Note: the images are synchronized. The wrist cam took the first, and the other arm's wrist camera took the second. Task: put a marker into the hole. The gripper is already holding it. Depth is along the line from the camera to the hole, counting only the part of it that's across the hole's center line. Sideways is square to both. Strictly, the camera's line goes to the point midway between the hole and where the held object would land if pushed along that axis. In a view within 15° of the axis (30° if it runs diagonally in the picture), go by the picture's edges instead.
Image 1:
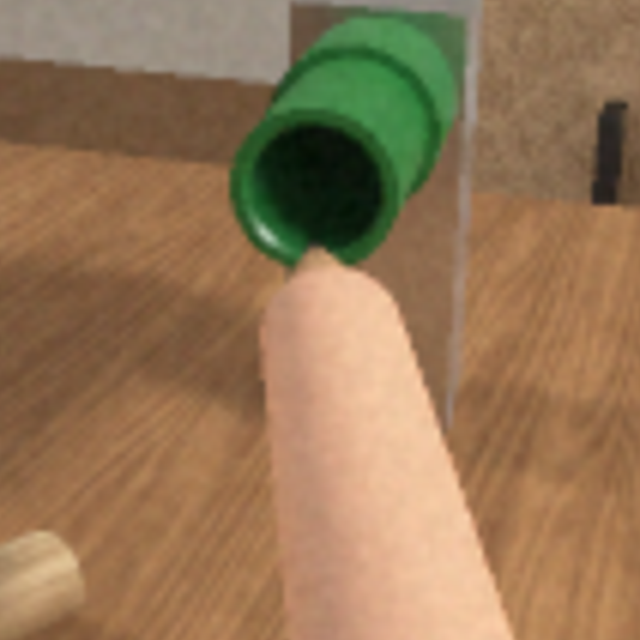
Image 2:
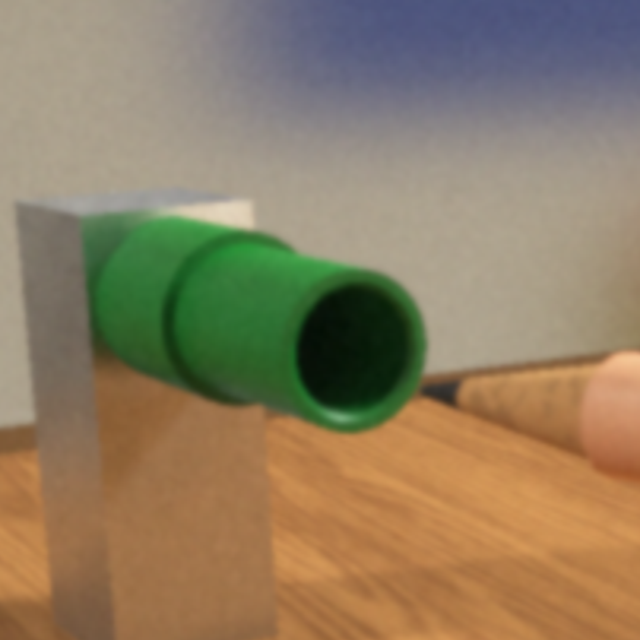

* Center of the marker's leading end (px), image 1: (312, 248)
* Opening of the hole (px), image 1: (313, 191)
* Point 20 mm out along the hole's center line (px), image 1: (285, 234)
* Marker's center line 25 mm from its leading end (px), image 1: (326, 309)
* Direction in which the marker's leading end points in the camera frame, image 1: [-0.19, -0.31, 0.93]
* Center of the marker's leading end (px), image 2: (423, 390)
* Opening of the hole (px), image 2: (355, 352)
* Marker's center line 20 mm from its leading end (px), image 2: (535, 405)
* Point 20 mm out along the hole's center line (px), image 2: (431, 374)
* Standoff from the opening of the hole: 14 mm
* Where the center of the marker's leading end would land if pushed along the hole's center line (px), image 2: (371, 374)
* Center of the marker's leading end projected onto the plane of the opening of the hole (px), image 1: (330, 218)
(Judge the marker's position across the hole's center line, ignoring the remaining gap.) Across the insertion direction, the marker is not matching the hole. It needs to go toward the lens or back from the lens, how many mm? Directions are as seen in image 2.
Toward the lens, 3 mm.
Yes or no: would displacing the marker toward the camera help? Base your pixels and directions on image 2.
Yes
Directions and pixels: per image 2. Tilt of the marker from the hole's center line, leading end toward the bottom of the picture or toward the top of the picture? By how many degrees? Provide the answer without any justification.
Down, 7 deg
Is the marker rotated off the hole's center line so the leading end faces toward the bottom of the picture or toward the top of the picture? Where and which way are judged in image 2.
Down
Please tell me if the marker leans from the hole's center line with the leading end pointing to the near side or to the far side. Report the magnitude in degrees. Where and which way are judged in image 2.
Near side, 11 deg
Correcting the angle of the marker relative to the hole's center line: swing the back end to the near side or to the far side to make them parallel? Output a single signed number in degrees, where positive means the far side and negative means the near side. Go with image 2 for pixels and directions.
-11
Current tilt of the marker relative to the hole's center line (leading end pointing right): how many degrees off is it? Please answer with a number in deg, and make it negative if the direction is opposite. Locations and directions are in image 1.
-10
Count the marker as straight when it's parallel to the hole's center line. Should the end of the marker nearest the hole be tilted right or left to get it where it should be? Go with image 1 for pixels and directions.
right
